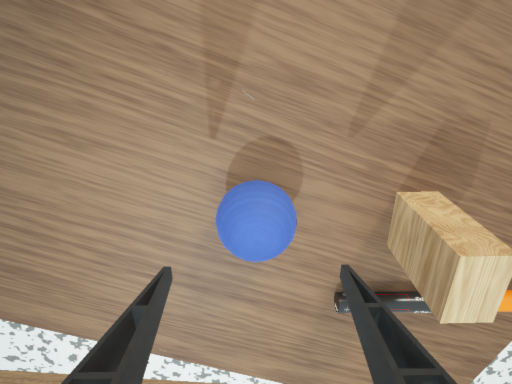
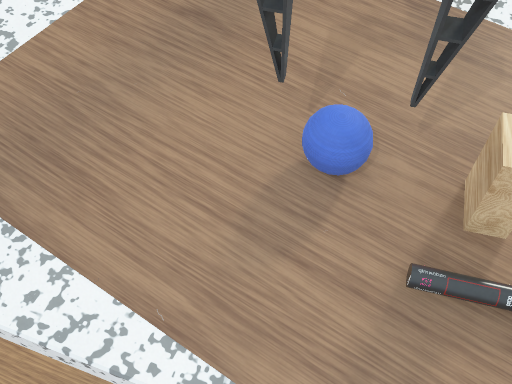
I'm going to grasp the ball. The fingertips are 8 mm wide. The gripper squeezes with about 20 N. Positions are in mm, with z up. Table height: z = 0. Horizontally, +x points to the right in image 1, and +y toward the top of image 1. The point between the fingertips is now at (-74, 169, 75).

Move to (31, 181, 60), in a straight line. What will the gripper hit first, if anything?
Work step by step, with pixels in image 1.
Path of the gripper's tip: (256, 271) to (460, 234)
Height above the table: 75 mm to 60 mm
After 53 mm, a finger hits the tall block at (460, 256).
Answer: The tall block

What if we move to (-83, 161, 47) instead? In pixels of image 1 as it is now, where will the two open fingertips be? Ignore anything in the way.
(168, 252) and (311, 250)

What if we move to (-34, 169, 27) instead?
(254, 222) and (385, 221)

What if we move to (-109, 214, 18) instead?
(127, 149) and (266, 147)
